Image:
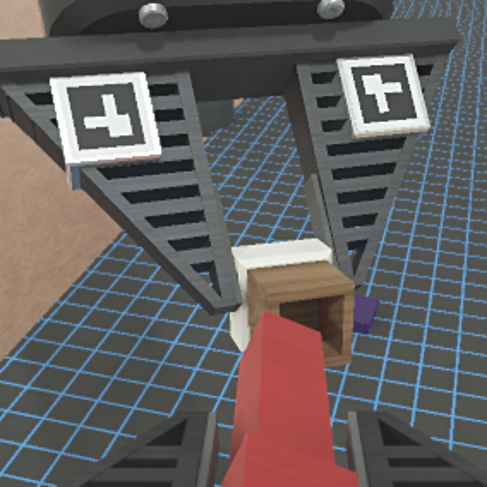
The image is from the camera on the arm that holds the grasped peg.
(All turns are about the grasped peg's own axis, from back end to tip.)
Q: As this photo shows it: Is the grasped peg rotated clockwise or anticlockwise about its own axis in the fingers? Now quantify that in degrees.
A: clockwise, 24.1 degrees
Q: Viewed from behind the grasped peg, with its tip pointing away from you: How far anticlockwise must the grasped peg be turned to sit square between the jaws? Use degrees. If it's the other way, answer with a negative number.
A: +24.1
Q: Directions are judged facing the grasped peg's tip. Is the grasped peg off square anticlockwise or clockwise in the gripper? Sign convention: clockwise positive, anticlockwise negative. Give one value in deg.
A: -24.1
